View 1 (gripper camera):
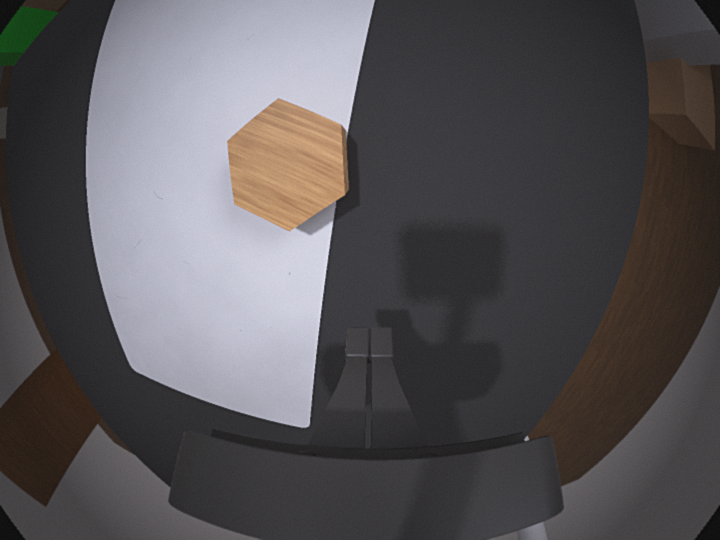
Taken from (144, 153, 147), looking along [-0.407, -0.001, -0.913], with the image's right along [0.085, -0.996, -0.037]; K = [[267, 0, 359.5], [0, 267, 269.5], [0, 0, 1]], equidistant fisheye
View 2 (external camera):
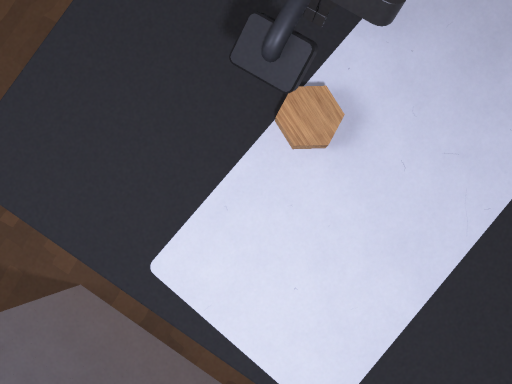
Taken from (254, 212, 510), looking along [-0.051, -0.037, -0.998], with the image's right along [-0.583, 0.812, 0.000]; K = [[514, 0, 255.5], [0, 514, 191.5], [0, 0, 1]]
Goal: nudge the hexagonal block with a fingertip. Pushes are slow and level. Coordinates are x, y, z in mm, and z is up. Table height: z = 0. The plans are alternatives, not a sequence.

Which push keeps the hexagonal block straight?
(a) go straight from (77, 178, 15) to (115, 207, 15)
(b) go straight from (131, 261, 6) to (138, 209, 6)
(b)

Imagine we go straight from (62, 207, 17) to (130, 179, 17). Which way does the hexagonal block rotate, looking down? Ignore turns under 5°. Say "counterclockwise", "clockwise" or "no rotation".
counterclockwise

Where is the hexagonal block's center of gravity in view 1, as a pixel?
(289, 164)

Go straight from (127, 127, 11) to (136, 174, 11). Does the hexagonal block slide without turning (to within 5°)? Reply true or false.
true

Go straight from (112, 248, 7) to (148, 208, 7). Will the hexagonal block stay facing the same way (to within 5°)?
No

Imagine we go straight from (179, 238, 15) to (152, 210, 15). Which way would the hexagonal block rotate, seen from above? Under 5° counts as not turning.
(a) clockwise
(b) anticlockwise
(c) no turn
c

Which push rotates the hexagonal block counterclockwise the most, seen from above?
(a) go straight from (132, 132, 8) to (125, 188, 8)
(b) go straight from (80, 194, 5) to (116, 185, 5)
(b)

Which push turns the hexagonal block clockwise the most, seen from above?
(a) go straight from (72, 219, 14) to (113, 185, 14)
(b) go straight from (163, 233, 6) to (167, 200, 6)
(b)
